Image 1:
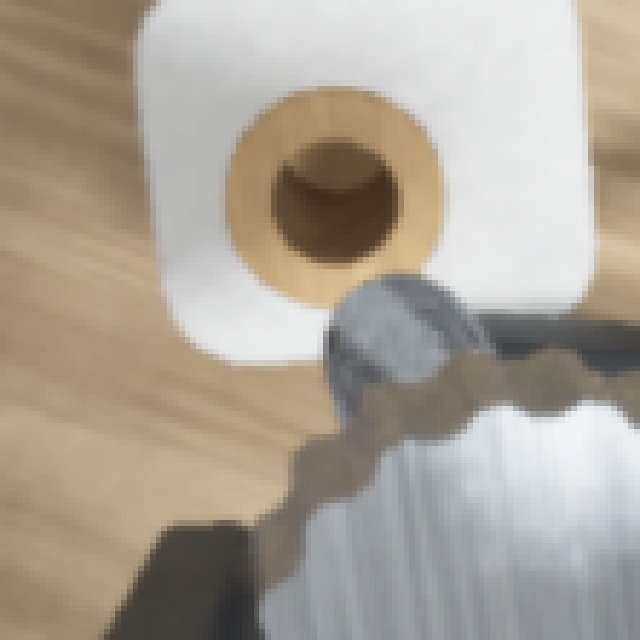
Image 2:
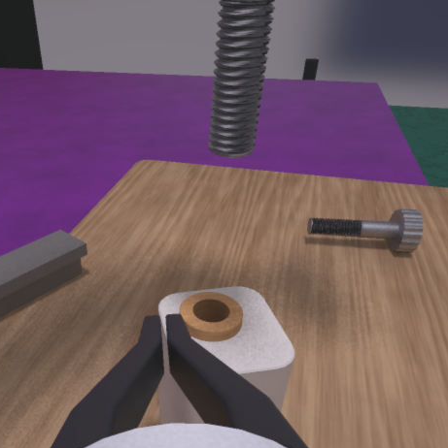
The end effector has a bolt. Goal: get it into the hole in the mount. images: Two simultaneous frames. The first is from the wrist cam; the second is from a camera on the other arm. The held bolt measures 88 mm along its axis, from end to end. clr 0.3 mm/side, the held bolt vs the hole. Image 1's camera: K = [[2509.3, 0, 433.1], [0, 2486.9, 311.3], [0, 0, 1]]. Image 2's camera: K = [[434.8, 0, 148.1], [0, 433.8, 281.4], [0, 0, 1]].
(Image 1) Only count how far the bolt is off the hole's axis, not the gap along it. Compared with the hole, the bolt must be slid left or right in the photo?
Left
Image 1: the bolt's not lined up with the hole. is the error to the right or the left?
to the right
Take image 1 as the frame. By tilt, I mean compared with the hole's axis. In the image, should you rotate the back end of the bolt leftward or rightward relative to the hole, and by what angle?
Leftward, 5°
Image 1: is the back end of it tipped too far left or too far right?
right
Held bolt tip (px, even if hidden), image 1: (399, 346)
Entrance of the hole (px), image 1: (335, 203)
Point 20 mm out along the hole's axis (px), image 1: (335, 235)
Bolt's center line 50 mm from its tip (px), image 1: (466, 503)
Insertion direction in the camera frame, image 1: [-0.04, -0.24, 0.97]
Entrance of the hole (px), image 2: (211, 310)
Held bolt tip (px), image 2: (230, 148)
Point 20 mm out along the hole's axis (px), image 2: (214, 274)
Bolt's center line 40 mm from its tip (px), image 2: (246, 11)
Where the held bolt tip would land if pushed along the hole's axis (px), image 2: (215, 319)
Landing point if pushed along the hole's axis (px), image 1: (386, 198)
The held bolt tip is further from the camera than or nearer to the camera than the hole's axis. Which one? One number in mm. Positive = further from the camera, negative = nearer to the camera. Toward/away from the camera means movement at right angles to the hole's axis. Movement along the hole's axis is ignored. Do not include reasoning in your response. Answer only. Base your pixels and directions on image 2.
-6
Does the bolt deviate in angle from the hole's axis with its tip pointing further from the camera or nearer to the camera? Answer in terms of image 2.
Further
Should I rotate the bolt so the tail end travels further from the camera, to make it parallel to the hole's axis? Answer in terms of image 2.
Yes
